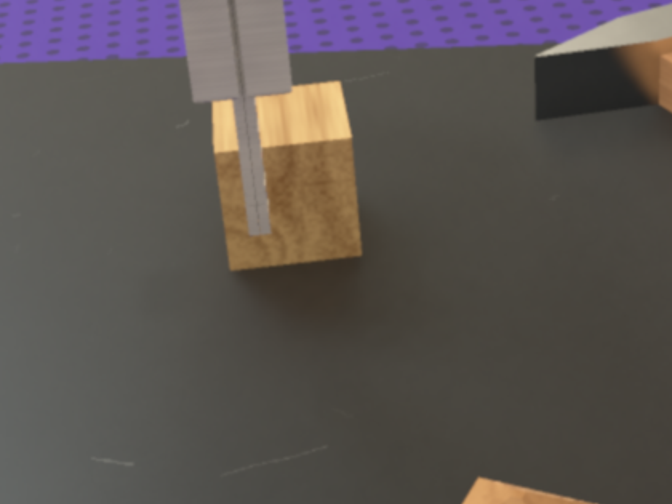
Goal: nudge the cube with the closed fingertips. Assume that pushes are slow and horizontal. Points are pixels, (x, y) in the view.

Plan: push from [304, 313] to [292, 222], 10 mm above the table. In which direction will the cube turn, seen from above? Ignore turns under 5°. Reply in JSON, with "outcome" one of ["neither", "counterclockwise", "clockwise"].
{"outcome": "neither"}
